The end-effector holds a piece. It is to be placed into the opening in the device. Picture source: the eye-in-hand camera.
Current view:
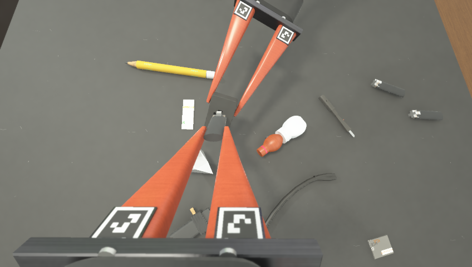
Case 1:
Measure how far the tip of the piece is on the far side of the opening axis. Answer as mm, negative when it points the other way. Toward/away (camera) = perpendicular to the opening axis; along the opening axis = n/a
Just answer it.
-1.5
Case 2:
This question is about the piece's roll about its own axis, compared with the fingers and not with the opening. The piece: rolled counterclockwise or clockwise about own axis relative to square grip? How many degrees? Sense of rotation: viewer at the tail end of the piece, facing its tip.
0°
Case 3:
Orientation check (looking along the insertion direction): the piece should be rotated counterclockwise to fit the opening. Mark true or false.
False
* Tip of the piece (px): (219, 116)
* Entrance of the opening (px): (218, 116)
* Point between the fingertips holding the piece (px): (215, 130)
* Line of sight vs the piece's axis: 18°
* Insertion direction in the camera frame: [0.00, -0.37, 0.93]
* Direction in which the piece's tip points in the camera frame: [0.00, -0.37, 0.93]
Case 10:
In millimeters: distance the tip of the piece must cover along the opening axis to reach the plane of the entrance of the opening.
Can't tell exactly at this size: probably 0 to 20 mm. A closer look would settle it.
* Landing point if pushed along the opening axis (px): (219, 115)
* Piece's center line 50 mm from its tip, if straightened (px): (214, 133)
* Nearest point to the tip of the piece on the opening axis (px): (218, 117)
